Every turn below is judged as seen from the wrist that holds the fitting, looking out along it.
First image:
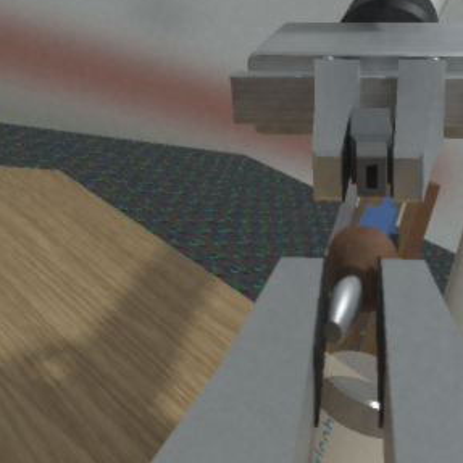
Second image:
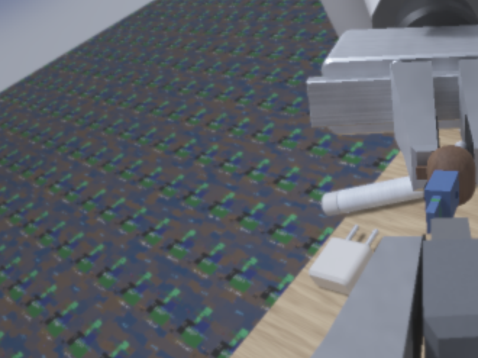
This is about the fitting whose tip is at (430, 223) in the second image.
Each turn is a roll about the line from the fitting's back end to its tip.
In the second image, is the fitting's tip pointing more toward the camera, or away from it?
toward
